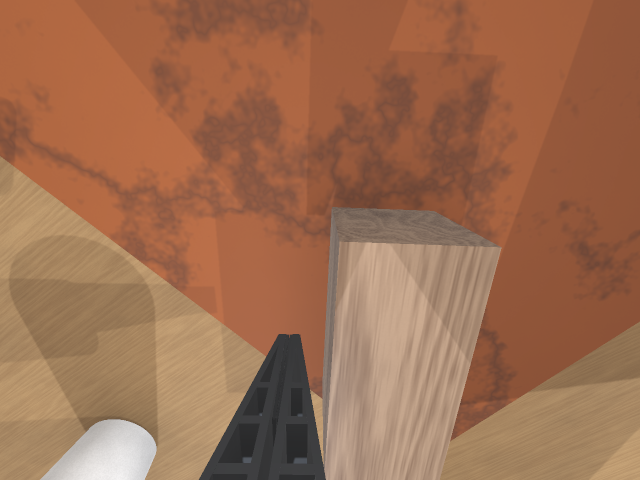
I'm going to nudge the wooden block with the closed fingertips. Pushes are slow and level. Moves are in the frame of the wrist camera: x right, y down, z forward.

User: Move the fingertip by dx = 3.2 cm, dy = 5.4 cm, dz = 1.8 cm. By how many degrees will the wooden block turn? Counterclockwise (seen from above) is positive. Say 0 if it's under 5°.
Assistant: 18

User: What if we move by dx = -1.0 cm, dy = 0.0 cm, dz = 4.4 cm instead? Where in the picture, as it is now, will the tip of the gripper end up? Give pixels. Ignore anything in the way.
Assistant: (280, 319)

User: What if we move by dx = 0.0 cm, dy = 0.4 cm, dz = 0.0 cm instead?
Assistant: (289, 361)
